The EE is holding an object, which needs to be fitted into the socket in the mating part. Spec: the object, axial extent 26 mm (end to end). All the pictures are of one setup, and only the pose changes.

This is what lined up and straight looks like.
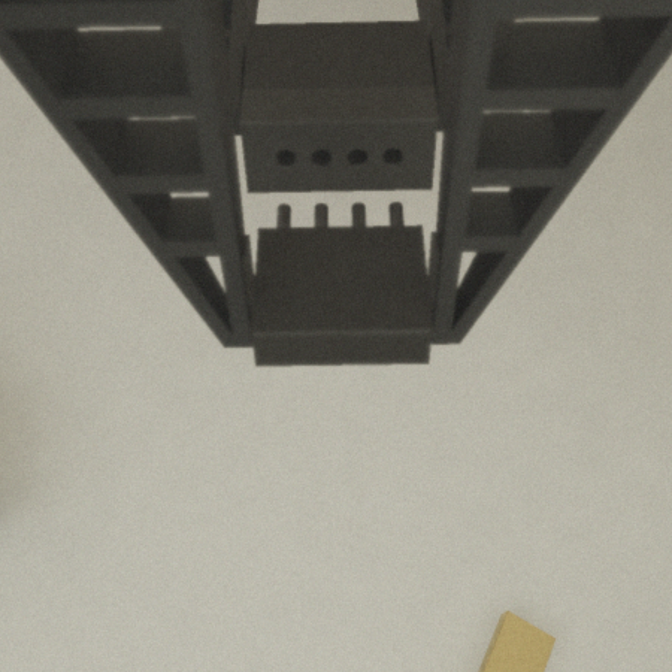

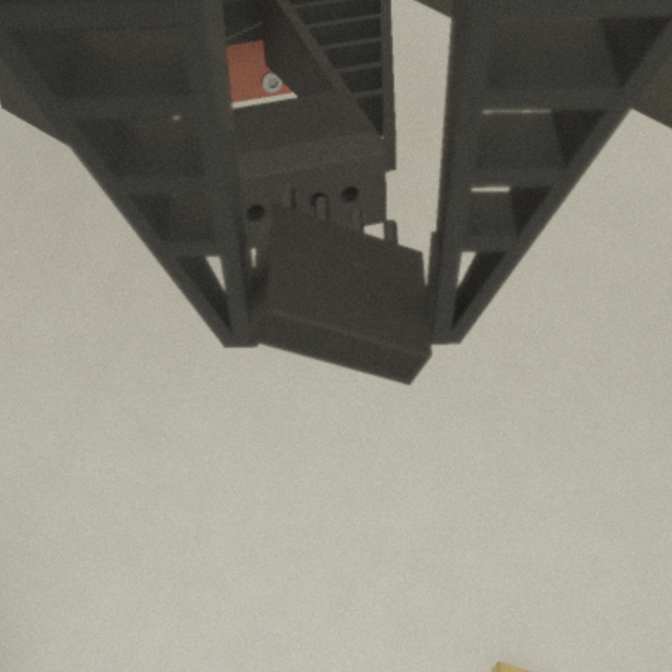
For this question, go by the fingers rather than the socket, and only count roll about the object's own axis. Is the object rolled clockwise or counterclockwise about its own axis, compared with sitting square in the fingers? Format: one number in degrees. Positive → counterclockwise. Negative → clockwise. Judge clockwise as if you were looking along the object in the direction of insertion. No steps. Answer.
-24

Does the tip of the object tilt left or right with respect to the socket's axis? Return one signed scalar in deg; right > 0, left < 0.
+17

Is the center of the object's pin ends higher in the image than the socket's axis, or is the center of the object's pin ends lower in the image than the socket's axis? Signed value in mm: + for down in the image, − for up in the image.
-7.8

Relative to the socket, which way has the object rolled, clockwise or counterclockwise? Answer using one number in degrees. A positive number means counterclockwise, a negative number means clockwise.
-24

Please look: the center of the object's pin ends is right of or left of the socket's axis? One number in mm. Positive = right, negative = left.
+0.3
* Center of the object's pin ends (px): (339, 208)

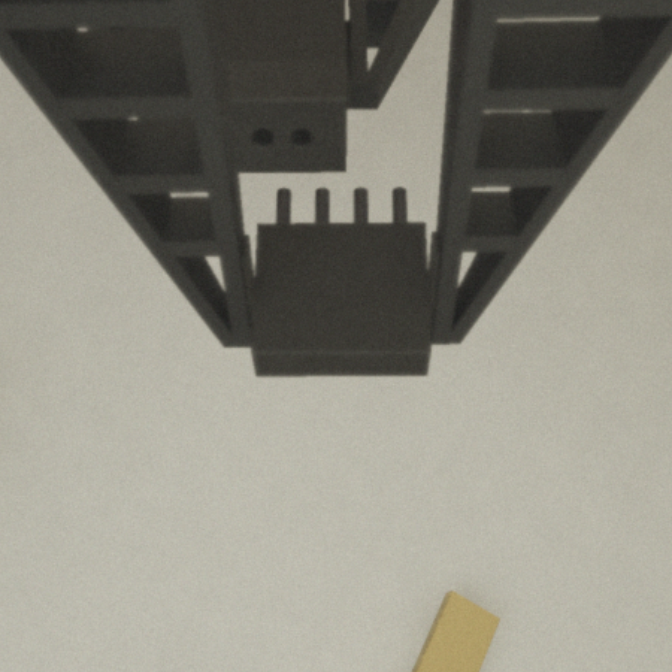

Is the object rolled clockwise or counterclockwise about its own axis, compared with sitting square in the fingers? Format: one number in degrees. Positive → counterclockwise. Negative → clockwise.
0

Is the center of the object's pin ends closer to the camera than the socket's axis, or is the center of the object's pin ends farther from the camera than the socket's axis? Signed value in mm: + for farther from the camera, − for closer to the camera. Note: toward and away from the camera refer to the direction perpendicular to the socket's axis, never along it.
+2.2

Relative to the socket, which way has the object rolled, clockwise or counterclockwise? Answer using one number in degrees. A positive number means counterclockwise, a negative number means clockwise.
+1

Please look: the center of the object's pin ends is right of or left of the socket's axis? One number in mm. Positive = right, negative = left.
+13.2
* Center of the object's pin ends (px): (341, 192)

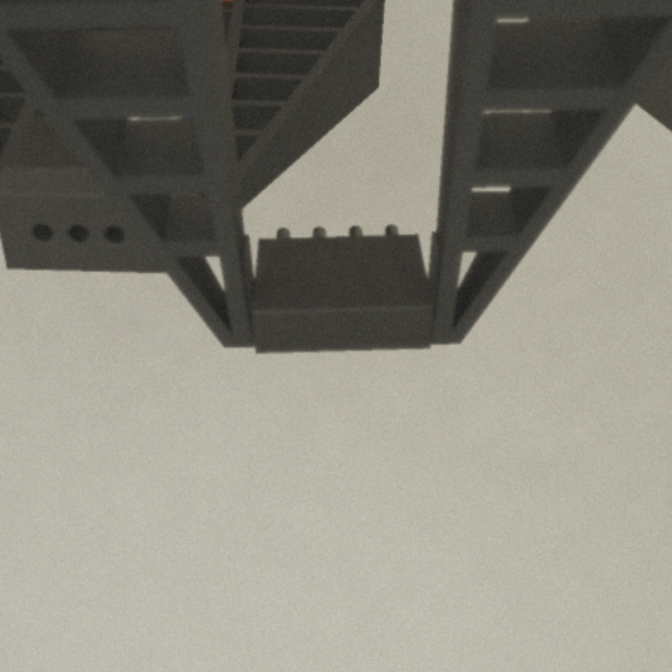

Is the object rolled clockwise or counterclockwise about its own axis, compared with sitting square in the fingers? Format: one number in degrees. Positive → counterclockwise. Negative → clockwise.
0

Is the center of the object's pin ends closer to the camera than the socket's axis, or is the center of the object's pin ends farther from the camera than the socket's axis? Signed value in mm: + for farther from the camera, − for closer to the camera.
-7.9

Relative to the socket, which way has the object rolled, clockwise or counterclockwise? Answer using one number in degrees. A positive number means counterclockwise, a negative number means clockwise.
+3

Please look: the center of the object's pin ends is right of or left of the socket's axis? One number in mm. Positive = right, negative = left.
+33.1
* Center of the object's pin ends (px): (337, 232)

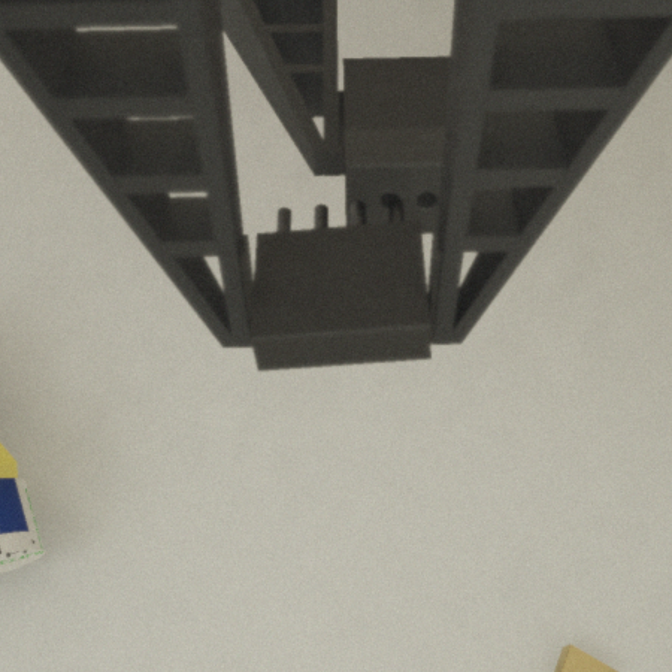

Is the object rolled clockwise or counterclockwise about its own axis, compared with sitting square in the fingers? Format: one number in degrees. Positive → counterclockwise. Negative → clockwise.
+5

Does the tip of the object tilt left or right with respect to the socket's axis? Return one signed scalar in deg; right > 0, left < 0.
0

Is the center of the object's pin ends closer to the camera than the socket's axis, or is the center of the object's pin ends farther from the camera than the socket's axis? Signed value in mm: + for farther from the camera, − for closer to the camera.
-2.0

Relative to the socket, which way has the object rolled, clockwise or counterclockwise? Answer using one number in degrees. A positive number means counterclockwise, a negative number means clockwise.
+5

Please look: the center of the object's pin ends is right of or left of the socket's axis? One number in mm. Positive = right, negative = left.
-14.5
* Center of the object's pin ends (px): (339, 208)
